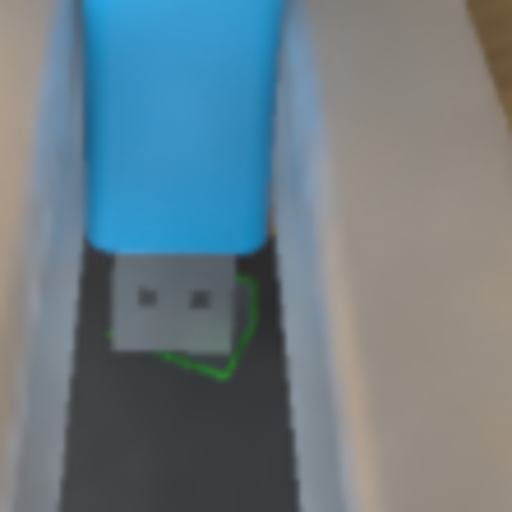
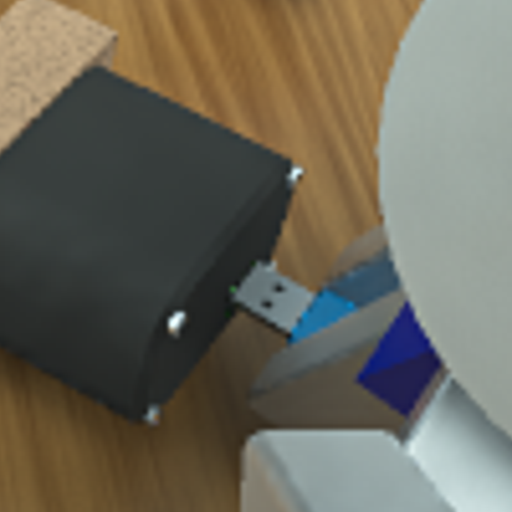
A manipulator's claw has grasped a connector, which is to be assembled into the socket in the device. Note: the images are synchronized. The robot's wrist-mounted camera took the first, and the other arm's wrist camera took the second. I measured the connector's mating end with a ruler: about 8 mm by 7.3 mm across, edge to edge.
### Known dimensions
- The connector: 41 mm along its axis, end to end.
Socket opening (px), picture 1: (192, 311)
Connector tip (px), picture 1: (172, 308)
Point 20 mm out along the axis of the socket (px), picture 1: (179, 101)
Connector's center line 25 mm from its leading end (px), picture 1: (180, 49)
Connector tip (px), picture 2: (245, 286)
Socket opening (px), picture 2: (238, 291)
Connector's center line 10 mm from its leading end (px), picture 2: (295, 316)
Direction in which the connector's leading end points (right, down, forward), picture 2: [-0.76, -0.47, 0.46]
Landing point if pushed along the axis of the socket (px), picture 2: (242, 284)
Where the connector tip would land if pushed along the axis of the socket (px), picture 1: (172, 314)
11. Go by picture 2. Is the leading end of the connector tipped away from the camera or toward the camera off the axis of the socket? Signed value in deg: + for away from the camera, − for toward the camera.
3
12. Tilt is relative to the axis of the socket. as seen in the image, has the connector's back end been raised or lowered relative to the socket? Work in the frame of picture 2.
it's been lowered.
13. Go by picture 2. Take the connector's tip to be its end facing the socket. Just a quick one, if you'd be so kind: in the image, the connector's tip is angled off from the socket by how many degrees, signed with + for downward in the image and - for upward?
-3°
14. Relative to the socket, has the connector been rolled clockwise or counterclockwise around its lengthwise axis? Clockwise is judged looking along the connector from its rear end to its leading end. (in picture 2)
Counterclockwise
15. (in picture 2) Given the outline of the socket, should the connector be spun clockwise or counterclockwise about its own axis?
Clockwise
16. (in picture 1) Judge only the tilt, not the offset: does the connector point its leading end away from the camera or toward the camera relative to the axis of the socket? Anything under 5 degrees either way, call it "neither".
neither
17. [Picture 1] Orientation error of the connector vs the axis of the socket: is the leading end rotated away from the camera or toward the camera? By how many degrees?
Away, 2 degrees
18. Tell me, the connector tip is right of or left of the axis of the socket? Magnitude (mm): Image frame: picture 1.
Left, 1.4 mm
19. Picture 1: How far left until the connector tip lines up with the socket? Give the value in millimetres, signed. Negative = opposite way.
-1.4
